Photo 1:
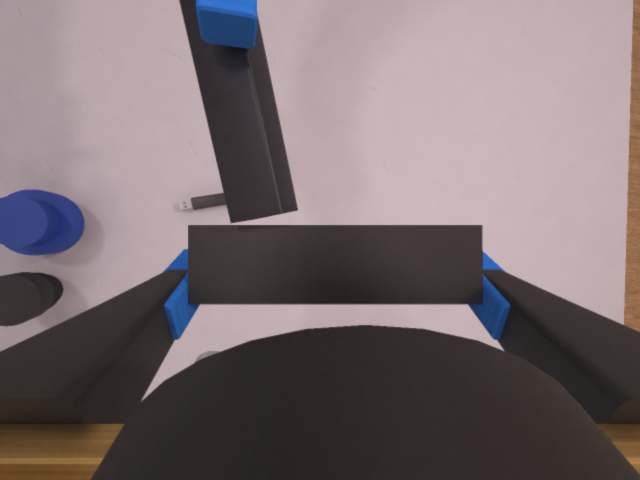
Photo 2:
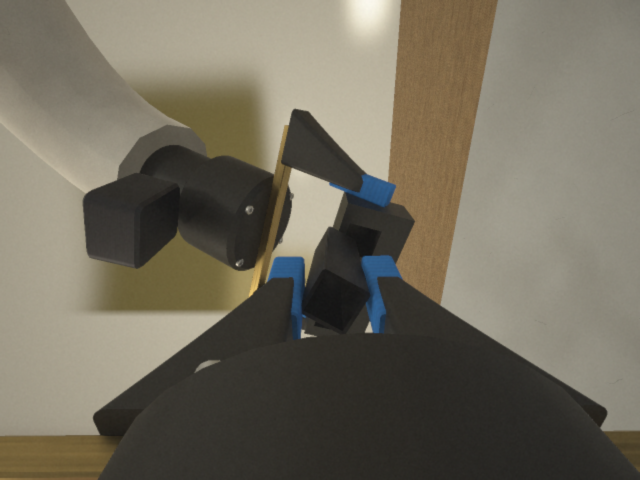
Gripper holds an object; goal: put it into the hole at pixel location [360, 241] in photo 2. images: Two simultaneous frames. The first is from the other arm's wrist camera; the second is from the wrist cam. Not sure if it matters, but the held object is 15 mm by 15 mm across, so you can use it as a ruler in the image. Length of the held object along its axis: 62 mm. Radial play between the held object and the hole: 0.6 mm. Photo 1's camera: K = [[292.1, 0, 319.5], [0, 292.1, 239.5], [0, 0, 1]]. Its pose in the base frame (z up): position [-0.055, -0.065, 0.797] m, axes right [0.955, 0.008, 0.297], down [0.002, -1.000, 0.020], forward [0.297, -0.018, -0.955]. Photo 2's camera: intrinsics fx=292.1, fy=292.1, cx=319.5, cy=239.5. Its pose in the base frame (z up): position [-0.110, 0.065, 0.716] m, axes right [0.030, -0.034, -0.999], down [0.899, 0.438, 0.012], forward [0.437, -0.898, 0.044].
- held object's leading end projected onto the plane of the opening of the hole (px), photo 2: [334, 244]
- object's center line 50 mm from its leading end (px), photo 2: [334, 285]
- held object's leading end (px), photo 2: [335, 246]
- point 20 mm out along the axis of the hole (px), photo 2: [365, 262]

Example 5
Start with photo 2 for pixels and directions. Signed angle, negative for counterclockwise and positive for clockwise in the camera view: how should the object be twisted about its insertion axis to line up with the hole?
-13°

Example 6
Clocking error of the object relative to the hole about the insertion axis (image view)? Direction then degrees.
CW 13 deg
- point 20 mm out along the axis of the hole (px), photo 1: [259, 164]
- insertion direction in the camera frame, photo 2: [0.01, -0.44, 0.90]

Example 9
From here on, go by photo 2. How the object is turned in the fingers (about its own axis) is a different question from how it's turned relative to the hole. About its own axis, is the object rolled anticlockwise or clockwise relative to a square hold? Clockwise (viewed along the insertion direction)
clockwise
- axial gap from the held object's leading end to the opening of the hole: 2.4 mm

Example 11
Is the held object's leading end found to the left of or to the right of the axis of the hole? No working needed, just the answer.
left

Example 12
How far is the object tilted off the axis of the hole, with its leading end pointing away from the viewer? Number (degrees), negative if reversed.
13

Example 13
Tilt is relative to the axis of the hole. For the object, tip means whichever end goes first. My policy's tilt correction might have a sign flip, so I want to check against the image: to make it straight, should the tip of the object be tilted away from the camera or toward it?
The tip should be tilted toward the camera.
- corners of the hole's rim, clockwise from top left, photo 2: [349, 223], [381, 231], [370, 259], [339, 252]
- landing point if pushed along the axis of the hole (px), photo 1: [266, 225]
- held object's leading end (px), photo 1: [266, 216]
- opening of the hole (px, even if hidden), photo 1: [259, 227]
